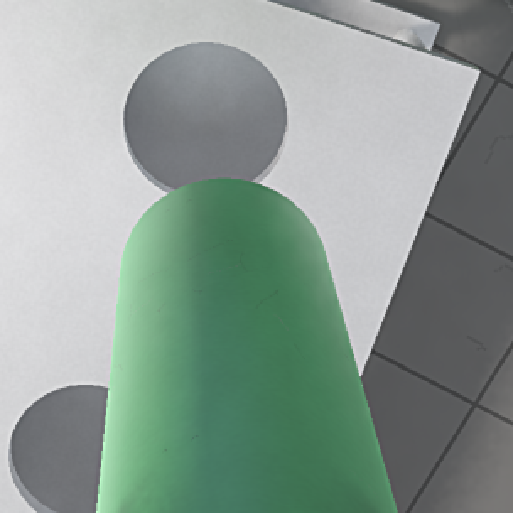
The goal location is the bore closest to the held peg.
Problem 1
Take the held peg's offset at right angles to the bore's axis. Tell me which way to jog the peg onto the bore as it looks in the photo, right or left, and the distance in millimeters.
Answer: Left, 0.9 millimeters

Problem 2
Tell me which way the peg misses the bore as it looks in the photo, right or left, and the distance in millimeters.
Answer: Right, 0.9 millimeters

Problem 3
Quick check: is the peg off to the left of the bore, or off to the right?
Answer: It's off to the right.
